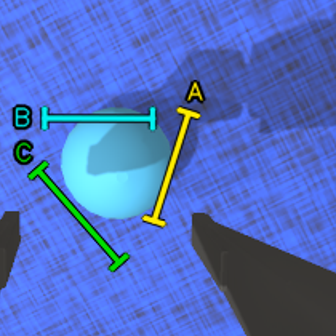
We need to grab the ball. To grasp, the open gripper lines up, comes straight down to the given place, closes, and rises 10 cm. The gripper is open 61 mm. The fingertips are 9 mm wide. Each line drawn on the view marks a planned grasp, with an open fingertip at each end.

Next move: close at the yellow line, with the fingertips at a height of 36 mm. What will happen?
A finger catches its edge, and pushes it aside.
